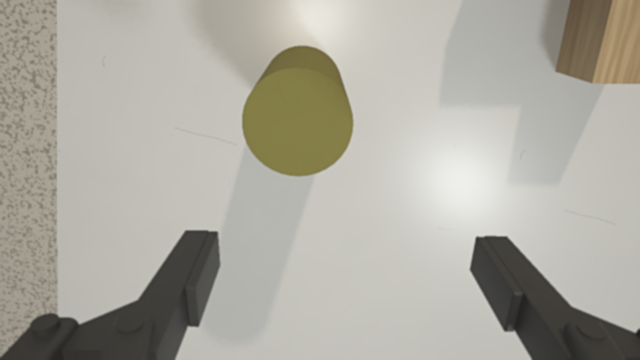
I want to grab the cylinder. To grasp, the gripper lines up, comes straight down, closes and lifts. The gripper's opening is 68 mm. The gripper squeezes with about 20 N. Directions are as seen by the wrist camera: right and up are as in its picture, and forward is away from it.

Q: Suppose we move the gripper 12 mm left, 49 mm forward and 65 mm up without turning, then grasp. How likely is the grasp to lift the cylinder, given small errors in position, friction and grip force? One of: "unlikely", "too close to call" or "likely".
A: unlikely

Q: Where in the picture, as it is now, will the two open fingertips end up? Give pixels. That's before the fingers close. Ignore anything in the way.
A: (217, 58) and (396, 62)

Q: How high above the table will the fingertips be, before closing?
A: 54 mm

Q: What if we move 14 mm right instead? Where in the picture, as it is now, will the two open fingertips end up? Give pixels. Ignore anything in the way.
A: (270, 248) and (521, 252)

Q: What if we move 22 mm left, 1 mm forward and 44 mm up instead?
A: (136, 85) and (388, 92)

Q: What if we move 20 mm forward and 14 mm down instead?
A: (233, 283) and (449, 286)

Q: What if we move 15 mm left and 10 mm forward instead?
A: (176, 242) and (410, 247)
